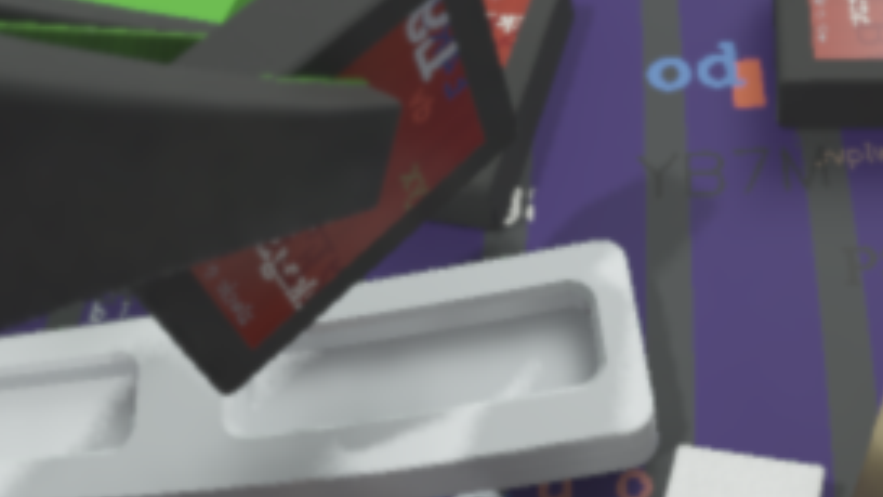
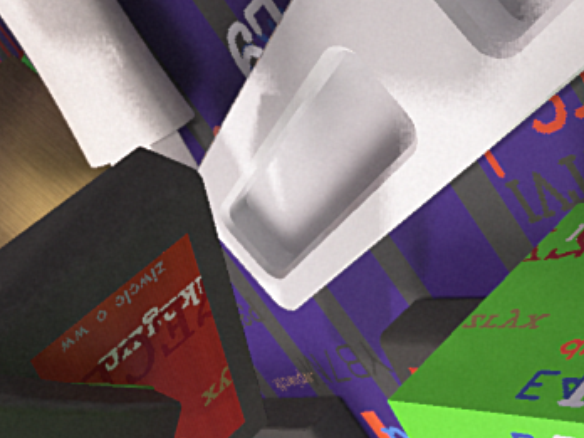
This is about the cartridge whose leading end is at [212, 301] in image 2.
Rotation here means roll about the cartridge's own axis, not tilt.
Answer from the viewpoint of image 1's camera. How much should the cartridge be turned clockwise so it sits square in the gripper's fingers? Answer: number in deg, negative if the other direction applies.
-6
